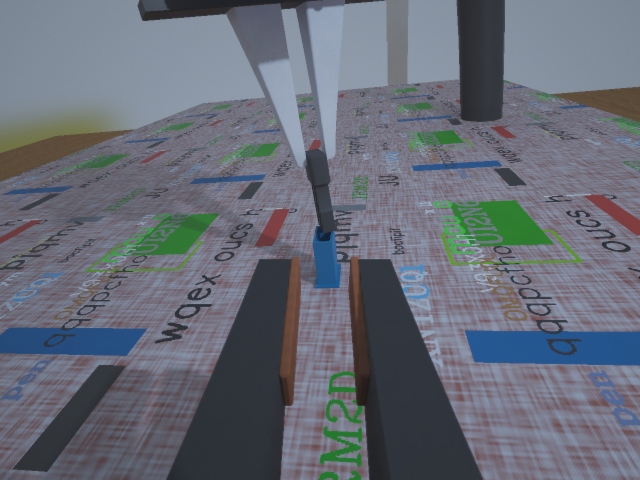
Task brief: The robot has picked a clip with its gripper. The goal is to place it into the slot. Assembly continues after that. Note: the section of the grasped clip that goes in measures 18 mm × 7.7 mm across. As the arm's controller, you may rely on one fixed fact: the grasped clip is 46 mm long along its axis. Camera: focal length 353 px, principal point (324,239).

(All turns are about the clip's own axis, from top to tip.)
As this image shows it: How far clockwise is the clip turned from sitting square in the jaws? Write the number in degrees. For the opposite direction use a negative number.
19
